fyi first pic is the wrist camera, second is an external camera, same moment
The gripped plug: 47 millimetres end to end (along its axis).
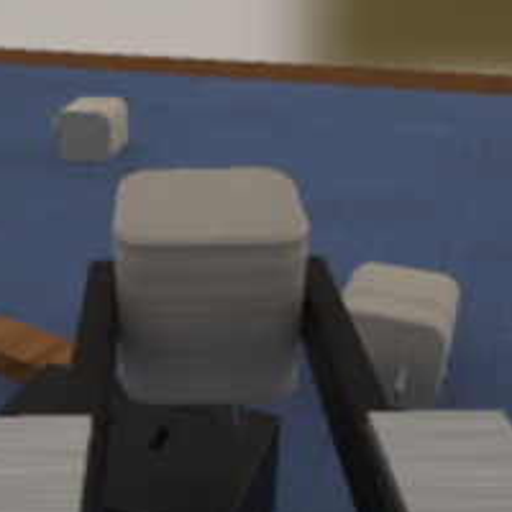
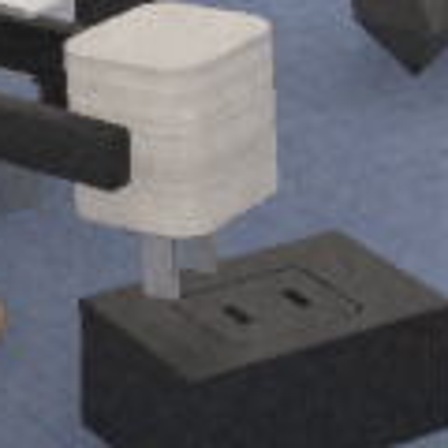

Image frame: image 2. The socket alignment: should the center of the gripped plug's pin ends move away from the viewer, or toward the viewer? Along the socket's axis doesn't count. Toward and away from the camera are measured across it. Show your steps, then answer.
Image 2: tip at (183, 284), socket at (266, 306)
Image 1: tip at (205, 423), socket at (132, 431)
Let g be the gap along the axis, d the offset away from image 2's camera, and s the offset to the right in image 2
s ≈ -15.0 mm
In image 2 it looks 3.7 mm out along the axis: 0.9 g + 0.44 d + 0.01 s = 3.7
In image 1 it looks 14.1 mm across the axis (right is positive): -0.86 d - 0.51 s = 14.1
Solving: g = 7.9 mm, d = -7.5 mm
Final answer: Away

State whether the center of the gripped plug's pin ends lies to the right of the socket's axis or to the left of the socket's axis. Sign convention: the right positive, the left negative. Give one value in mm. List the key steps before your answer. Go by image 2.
Tip at (183, 284), socket at (266, 306)
Gap along the axis ≈ 7.9 mm
Pushed straight in, it lands at (183, 324)
Its miss has a component of 83.6 px to the left
Scale that way ≈ 5.55 px/mm
Offset = 83.6 / 5.55 = 15.1 mm
Final answer: -15.1

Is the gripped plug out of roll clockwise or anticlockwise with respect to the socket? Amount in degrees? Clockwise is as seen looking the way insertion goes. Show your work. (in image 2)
Across its tip, its midline runs from (168, 281) to (197, 287)
Matched to the socket, that would run from (173, 279) to (192, 290)
So it's rolled about 23° anticlockwise
Final answer: Anticlockwise, 23 degrees

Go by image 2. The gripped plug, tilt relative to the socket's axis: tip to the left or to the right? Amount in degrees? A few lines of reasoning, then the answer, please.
Tip at (183, 284)
30 mm back along its center line: (173, 126)
If it were straight, that would be at (182, 128)
The difference has a component of 9.3 px to the left
At about 5.77 px/mm, that's 9.3 / 5.77 = 1.6 mm
Its upper end leans asin(1.6 / 30) = 3° that way, so its tip points to the right
Final answer: Right, 3 degrees

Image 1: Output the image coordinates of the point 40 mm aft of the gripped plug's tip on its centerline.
(207, 239)

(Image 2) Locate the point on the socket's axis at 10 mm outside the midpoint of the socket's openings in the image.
(267, 256)

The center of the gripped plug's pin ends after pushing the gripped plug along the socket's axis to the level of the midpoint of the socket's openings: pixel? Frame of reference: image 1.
(205, 456)

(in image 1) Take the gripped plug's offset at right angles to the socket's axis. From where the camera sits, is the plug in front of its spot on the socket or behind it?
in front
